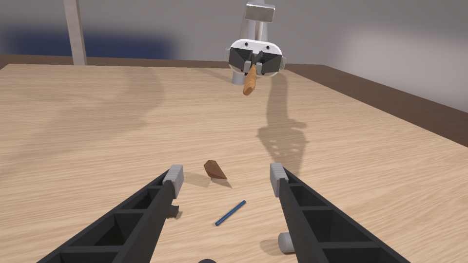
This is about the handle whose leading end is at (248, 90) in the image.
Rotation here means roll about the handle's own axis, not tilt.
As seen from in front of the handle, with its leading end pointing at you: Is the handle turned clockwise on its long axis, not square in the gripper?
yes
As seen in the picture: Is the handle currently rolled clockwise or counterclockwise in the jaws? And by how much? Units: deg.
32° clockwise
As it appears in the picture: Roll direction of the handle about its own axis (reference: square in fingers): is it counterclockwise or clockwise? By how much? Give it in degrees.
32° clockwise
